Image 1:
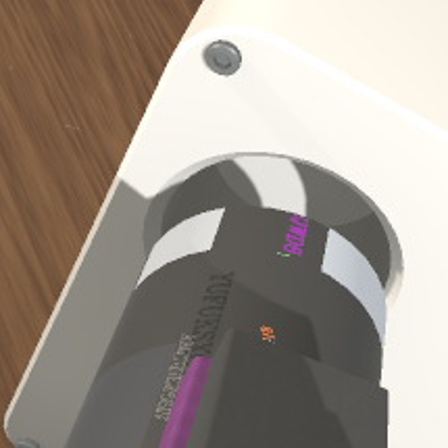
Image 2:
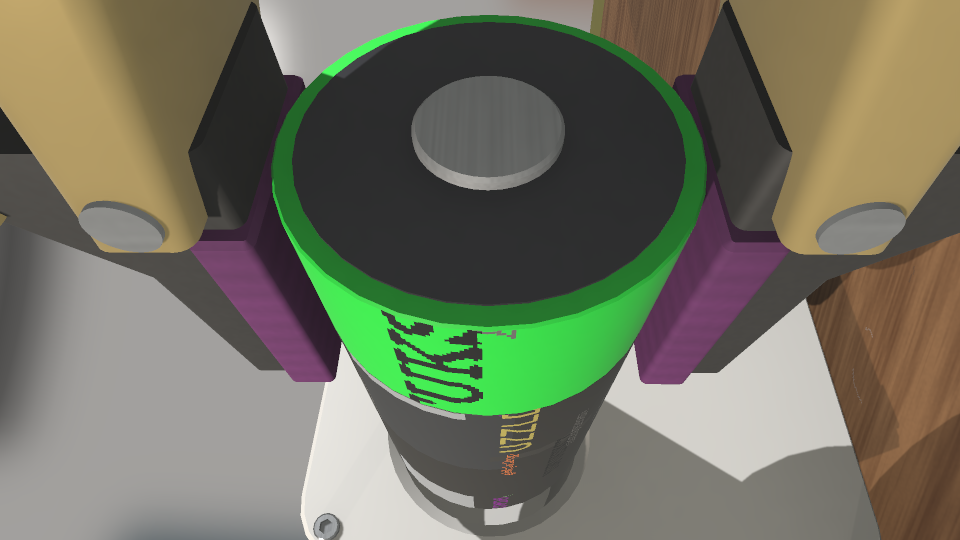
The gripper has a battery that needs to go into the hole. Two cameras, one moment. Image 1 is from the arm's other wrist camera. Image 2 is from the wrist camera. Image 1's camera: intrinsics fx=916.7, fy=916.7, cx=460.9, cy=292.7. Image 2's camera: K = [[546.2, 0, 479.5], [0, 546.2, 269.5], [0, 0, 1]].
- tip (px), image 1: [265, 306]
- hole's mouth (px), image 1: [274, 261]
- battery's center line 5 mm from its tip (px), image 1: [259, 330]
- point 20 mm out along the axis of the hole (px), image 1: [245, 361]
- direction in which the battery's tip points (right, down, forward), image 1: [0.00, -0.63, 0.78]
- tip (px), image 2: [487, 405]
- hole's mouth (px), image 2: [489, 425]
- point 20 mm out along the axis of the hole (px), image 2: [498, 386]
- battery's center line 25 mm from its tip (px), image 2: [487, 341]
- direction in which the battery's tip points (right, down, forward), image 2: [0.01, 0.55, 0.84]
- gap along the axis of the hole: 10.4 mm
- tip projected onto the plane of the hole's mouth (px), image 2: [483, 423]
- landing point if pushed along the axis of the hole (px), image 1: [279, 257]
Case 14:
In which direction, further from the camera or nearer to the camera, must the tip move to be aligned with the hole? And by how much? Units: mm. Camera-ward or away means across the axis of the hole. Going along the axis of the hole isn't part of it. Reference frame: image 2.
nearer, 0.1 mm
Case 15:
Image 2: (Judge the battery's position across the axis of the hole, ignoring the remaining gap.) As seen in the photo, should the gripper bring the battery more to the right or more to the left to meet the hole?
It should bring it more to the right.
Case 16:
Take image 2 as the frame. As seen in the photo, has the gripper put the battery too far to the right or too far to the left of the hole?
It has put it too far to the left.
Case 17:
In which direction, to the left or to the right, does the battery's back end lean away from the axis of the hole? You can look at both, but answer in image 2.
left
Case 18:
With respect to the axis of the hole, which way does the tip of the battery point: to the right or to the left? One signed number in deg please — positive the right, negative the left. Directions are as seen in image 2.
4
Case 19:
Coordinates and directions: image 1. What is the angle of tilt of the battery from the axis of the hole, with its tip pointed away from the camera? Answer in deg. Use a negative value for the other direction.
3
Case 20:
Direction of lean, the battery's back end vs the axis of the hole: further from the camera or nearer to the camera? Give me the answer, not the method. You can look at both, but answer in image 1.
nearer
